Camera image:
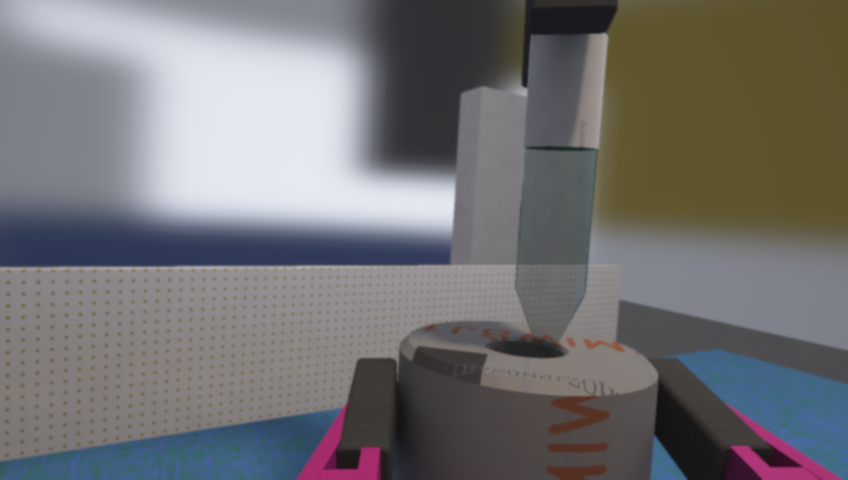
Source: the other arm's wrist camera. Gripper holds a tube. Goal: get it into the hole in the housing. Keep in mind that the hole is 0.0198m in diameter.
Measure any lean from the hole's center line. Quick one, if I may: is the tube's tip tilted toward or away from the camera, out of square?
Away

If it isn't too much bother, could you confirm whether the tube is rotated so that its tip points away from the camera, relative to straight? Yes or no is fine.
Yes

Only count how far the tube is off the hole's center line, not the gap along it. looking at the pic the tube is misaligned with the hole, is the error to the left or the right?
to the right

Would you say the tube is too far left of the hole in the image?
No

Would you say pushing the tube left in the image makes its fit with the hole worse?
No
